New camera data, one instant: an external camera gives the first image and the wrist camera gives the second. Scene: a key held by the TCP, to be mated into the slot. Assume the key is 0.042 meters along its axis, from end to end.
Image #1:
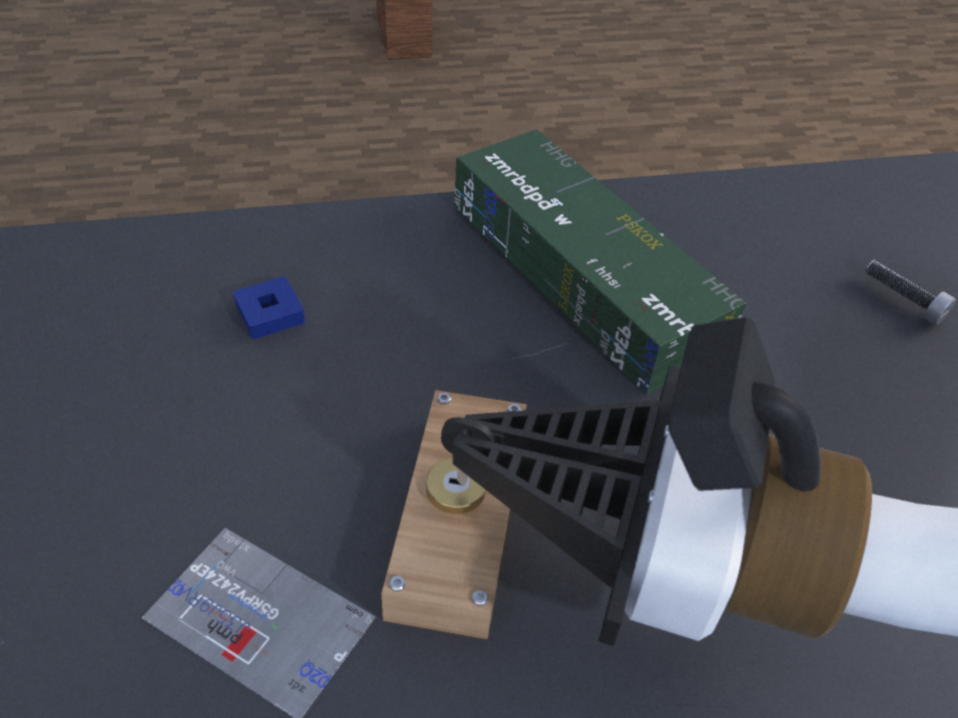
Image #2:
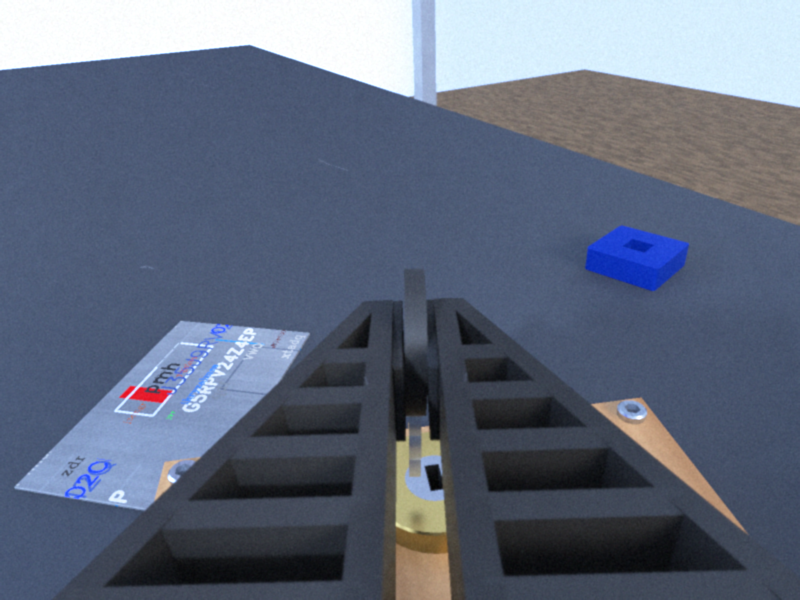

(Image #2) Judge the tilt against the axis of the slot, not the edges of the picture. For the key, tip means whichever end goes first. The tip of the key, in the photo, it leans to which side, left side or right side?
left

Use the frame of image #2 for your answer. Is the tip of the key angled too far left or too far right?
Too far left

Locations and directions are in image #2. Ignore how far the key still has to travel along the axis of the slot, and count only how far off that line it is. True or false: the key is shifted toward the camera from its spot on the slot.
True

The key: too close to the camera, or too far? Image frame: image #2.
Too close

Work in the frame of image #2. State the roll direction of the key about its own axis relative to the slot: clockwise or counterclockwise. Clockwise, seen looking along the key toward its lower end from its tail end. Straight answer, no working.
Clockwise

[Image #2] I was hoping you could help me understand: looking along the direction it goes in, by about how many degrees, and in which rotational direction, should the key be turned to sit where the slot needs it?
9° counterclockwise

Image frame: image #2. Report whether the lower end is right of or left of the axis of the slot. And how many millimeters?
Left, 3.9 mm

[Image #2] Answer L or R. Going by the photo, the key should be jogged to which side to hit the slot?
R
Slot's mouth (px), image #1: (456, 481)
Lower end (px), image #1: (463, 483)
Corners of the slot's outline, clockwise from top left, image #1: (449, 477), (464, 480), (463, 485), (448, 483)
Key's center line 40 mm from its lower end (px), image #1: (468, 426)
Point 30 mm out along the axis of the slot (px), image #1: (458, 441)
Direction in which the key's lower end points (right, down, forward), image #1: [-0.06, 0.69, 0.72]
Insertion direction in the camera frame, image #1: [-0.05, 0.68, 0.73]
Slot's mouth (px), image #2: (434, 477)
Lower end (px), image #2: (415, 473)
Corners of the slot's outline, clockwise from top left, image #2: (424, 465), (438, 463), (445, 489), (430, 491)
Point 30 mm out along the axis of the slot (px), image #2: (432, 358)
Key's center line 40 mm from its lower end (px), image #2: (414, 294)
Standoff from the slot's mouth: 6.2 mm
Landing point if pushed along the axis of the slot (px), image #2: (415, 495)
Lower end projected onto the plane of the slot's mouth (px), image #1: (463, 491)

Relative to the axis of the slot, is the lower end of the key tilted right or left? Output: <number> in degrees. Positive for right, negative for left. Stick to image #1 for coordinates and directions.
-1
